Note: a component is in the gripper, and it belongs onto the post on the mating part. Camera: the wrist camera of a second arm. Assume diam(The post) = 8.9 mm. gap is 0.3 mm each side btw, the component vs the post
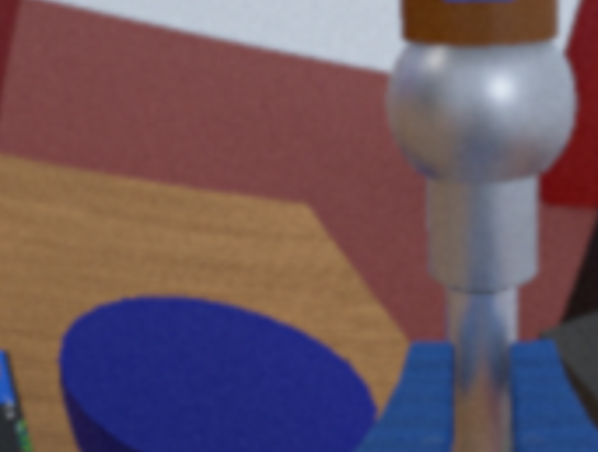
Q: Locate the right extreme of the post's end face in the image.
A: [517, 279]

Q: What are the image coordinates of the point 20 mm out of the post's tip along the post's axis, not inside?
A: [479, 123]

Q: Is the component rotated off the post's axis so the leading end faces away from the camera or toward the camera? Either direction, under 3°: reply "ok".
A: ok

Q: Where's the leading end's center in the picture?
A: [482, 271]

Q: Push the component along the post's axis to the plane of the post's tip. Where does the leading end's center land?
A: [483, 280]

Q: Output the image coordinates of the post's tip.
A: [481, 280]

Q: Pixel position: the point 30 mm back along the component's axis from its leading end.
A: [479, 29]

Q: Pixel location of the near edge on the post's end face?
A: [481, 294]

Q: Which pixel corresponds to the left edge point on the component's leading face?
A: [428, 271]

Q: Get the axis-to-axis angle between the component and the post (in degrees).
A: 0.0°
